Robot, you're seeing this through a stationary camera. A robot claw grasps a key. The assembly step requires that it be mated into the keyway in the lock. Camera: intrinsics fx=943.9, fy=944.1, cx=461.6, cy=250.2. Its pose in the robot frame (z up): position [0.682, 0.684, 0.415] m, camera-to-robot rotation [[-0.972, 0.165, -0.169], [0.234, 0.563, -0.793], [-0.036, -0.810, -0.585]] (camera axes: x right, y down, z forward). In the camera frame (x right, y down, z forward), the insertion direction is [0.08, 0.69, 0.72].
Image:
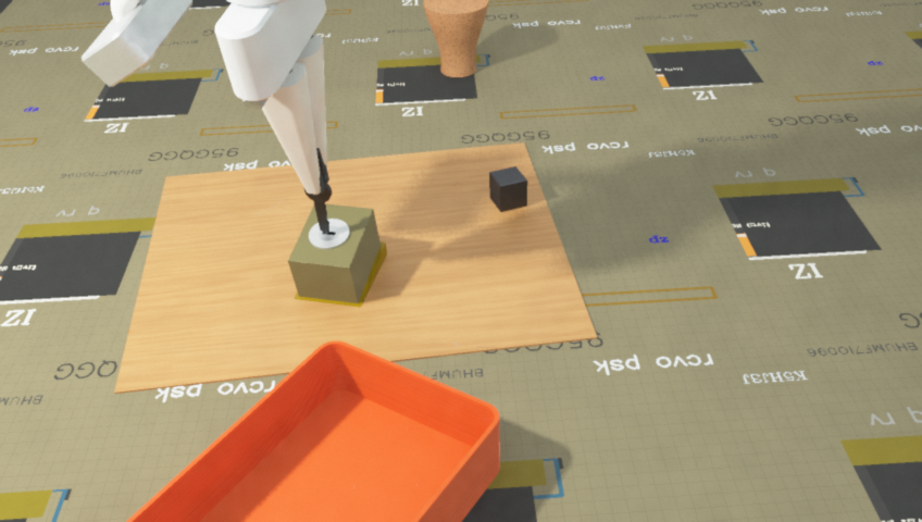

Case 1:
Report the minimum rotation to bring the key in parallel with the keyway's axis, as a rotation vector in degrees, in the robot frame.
[0, 2, 0]
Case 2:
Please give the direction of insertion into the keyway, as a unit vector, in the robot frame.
[-0.08, -0.17, -0.98]
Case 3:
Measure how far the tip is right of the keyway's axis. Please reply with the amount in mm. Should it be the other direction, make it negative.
-1.1
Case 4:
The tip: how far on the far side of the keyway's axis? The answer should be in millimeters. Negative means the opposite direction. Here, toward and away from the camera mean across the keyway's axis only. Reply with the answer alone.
-1.3
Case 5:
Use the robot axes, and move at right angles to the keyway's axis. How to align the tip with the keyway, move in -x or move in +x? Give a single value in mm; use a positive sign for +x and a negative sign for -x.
-1.0
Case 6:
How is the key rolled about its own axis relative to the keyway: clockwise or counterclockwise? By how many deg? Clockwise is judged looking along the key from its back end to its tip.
Unclear from this view: probably between 27° clockwise and 2° counterclockwise. I'd look again from closer, or from another side.
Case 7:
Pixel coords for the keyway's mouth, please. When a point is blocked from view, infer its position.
x=329, y=233
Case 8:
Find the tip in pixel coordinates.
x=327, y=232
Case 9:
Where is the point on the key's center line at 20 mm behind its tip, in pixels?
x=322, y=211
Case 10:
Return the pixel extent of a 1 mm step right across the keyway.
1.5
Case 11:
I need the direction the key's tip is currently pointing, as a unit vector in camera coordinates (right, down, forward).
[0.05, 0.69, 0.72]
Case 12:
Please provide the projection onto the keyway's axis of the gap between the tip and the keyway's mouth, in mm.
2.3
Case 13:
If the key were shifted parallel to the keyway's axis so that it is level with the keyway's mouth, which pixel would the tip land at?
x=327, y=234
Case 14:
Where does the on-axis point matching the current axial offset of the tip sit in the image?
x=328, y=230
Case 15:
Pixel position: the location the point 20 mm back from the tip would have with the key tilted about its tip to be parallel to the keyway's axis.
x=321, y=211
